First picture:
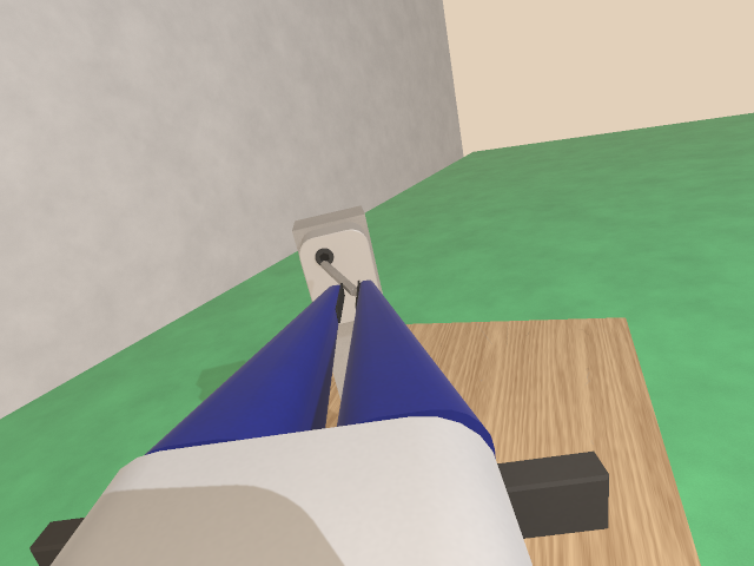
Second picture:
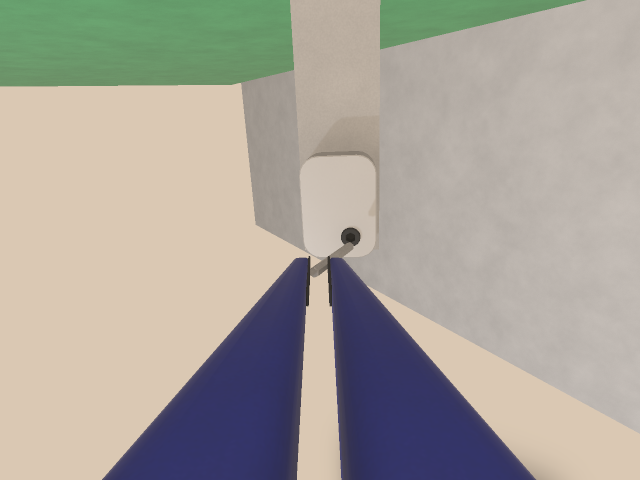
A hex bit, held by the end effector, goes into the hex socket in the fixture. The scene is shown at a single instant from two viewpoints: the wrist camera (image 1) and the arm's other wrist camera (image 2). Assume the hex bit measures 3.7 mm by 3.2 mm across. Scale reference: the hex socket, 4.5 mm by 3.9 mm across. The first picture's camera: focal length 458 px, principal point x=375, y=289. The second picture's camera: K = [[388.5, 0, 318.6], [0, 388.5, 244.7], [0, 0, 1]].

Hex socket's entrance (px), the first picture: x=324, y=257
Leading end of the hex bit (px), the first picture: x=324, y=264
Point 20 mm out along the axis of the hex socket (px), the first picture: x=324, y=271
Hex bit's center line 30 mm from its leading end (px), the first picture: x=349, y=287
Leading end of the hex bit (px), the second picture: x=349, y=246
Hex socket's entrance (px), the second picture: x=350, y=237
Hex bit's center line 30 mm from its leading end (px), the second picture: x=320, y=267
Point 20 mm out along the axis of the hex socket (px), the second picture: x=349, y=253
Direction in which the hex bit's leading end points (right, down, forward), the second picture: [0.40, -0.24, 0.88]
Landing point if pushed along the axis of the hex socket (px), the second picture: x=350, y=238
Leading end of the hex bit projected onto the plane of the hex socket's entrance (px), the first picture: x=324, y=257
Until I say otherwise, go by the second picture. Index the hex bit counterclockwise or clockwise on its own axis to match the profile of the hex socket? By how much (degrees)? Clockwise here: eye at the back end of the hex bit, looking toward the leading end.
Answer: Unclear from this view: probably between 12.0° clockwise and 17.0° counterclockwise. A closer look or another angle would help.
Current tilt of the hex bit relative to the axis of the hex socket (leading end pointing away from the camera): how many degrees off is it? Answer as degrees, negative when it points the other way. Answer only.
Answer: +2.6
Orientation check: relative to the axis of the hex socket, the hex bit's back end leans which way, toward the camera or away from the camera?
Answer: Toward
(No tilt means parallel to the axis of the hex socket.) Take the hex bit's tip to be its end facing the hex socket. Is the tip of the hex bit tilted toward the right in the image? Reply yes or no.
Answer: yes
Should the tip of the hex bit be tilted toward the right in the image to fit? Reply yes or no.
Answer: no
